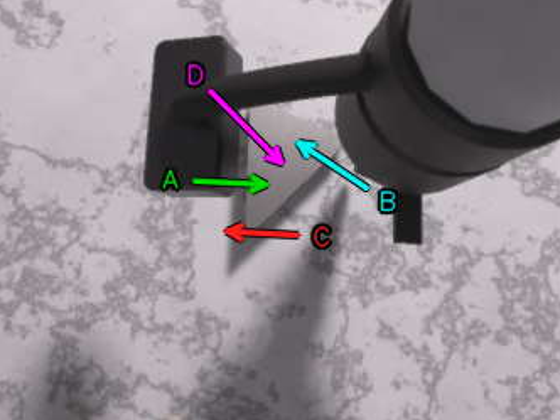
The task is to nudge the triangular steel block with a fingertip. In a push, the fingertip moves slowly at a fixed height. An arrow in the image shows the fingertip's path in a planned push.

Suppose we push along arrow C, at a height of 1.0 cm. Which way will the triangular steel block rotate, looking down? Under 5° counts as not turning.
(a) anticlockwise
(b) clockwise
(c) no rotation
b
